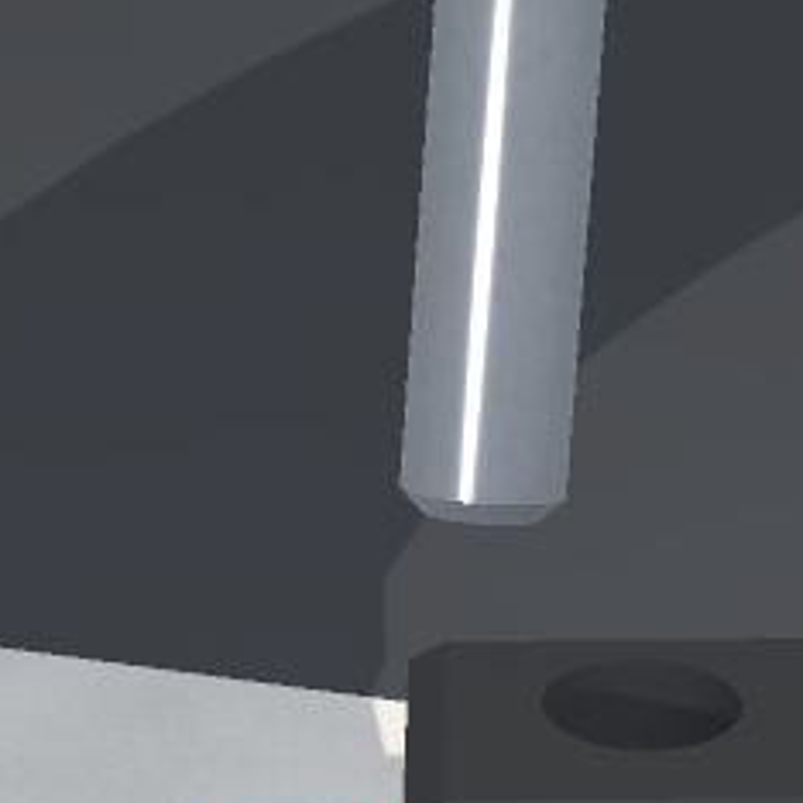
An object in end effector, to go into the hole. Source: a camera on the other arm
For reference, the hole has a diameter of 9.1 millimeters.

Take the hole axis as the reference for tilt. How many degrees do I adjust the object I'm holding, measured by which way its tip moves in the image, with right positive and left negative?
4°
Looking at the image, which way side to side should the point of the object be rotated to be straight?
Right
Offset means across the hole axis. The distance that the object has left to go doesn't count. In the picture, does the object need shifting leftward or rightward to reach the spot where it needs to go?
It needs shifting rightward.
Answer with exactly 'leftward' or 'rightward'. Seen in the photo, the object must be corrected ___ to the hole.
rightward
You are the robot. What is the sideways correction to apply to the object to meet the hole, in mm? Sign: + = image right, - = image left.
+7.7 mm
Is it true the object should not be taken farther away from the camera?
Yes
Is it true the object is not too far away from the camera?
No
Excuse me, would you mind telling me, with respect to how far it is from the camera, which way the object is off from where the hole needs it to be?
Too far from the camera
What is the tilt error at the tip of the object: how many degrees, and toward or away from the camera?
14° toward the camera
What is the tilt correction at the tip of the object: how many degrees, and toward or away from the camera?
14° away from the camera
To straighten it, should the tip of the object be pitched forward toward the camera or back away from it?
The tip should be pitched back away from the camera.
